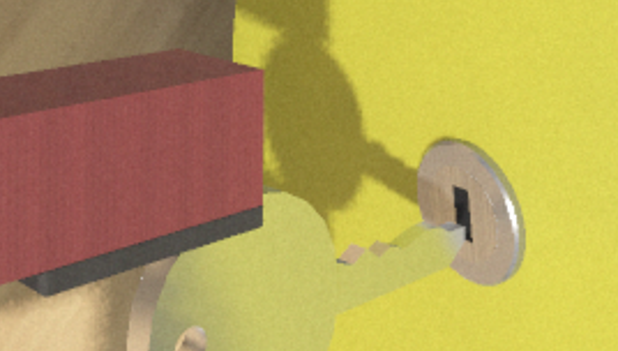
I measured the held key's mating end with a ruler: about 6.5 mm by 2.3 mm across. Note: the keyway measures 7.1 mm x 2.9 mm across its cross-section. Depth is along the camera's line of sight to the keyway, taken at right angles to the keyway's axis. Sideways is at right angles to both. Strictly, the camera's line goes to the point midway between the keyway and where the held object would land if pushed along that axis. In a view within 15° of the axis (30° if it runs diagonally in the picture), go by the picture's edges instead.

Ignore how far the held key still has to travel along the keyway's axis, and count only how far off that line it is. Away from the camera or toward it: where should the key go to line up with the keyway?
Away from it
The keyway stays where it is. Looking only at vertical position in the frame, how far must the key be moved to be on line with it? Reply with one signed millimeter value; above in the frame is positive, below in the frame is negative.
+2 mm
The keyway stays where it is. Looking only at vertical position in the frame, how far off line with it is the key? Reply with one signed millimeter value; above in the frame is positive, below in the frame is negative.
-2 mm
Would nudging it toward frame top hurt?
No
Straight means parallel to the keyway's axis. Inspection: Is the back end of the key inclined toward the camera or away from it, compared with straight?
The back end is inclined 12° toward the camera.
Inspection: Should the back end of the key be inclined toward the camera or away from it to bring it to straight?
The back end should be inclined 12° away from the camera.
